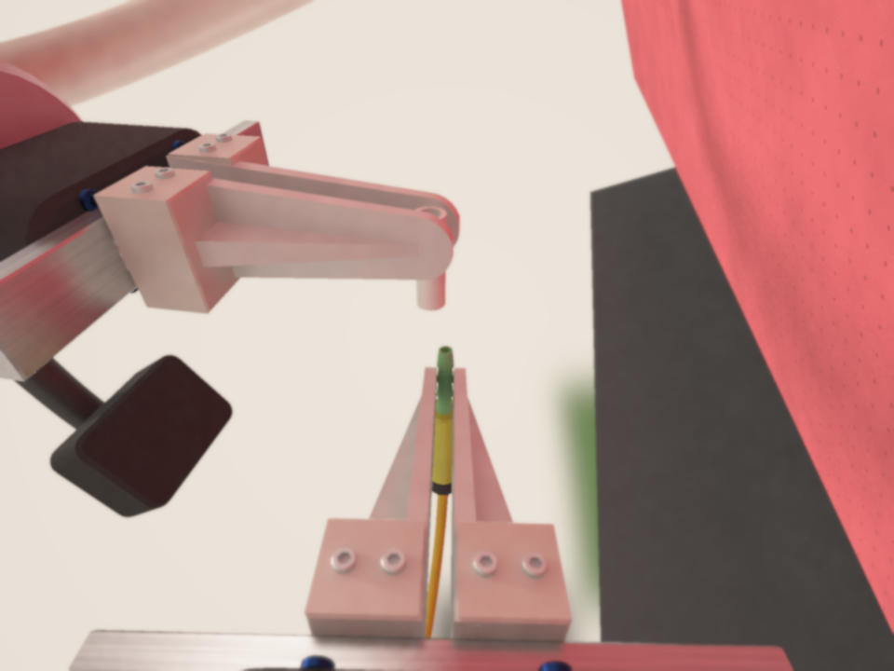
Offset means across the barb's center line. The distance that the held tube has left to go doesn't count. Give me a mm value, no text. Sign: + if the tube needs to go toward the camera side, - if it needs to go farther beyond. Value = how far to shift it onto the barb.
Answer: 5.3
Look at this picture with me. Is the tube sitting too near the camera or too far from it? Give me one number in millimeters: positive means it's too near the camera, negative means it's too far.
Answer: -5.3 mm
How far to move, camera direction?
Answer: 5.3 mm toward the camera.
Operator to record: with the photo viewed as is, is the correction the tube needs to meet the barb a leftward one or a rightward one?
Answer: Rightward
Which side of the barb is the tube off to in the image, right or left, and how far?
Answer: Left, 4.1 mm
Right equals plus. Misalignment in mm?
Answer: -4.1 mm
